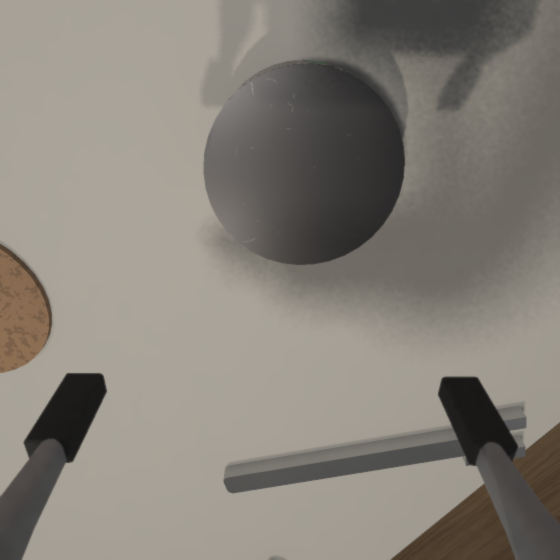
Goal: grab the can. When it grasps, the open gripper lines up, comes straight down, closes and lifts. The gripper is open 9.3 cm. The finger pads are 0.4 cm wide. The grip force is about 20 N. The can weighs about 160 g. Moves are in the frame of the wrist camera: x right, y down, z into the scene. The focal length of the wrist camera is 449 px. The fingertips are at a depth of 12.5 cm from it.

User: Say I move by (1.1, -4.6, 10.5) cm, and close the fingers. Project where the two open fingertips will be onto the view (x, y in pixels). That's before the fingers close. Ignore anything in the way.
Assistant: (207, 245) and (388, 247)

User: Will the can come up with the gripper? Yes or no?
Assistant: No

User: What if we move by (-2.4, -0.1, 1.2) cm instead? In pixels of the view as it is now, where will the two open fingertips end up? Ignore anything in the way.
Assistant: (44, 371) and (348, 374)

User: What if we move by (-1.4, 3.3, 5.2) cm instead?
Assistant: (122, 436) and (357, 438)

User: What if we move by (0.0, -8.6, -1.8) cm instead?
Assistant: (76, 39) and (465, 47)

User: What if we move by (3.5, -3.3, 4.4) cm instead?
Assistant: (244, 267) and (491, 270)

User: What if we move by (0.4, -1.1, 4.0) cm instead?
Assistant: (159, 328) and (411, 331)
